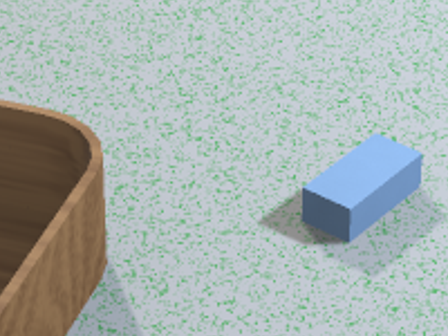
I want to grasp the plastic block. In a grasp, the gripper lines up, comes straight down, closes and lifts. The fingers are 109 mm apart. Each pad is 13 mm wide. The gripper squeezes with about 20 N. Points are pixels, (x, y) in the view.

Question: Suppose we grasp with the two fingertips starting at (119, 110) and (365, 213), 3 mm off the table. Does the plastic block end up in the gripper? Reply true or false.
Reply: false
